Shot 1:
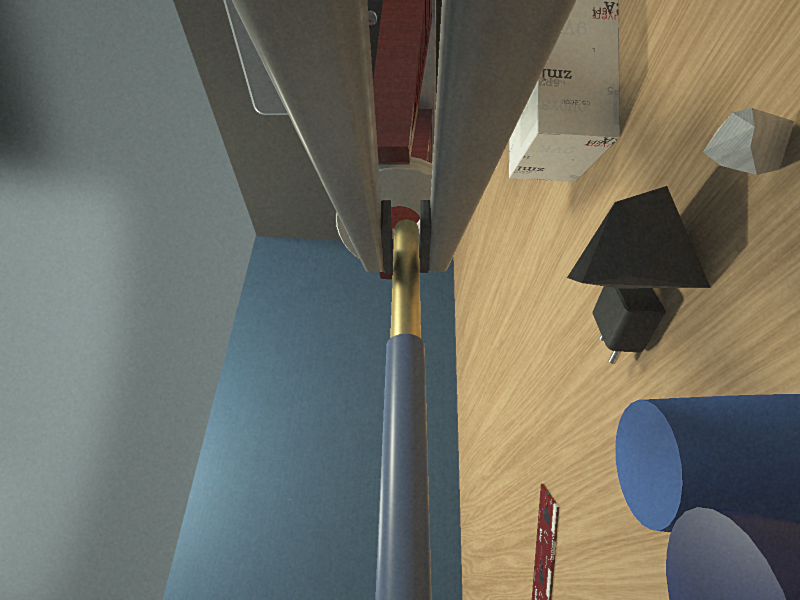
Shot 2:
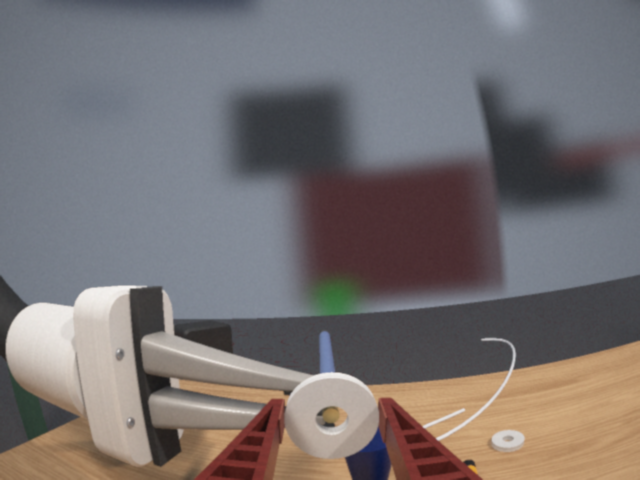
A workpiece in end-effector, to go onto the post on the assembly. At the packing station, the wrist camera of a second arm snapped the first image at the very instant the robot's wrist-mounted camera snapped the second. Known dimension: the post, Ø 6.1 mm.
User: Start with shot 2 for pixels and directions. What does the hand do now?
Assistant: It's lined up and straight, so guide it straight on.
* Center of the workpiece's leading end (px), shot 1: [399, 224]
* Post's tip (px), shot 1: [406, 229]
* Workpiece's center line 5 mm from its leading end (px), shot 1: [399, 213]
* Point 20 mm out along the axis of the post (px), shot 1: [406, 185]
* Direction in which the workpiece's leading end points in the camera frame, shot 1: [-0.01, 0.73, -0.69]
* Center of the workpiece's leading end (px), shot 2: [331, 413]
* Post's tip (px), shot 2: [331, 415]
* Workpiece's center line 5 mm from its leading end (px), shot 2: [331, 420]
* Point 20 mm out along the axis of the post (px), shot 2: [333, 442]
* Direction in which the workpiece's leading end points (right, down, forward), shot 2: [-0.01, 0.06, 1.00]
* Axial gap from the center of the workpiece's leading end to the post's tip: 2 mm
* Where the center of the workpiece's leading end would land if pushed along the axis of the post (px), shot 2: [331, 411]
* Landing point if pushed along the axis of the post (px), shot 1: [399, 229]
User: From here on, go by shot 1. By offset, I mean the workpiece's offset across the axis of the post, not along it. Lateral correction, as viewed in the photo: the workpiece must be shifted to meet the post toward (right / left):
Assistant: Right
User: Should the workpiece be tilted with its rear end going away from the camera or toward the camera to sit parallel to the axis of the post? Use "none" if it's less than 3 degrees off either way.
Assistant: none
